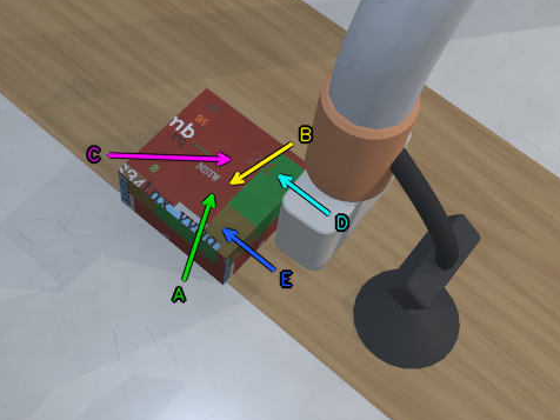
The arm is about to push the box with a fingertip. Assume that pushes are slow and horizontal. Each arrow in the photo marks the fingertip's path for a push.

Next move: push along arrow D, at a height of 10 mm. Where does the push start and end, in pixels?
From [328, 213] to [280, 176]

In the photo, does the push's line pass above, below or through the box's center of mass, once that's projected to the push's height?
Above it

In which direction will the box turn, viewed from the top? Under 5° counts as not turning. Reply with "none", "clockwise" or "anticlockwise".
anticlockwise
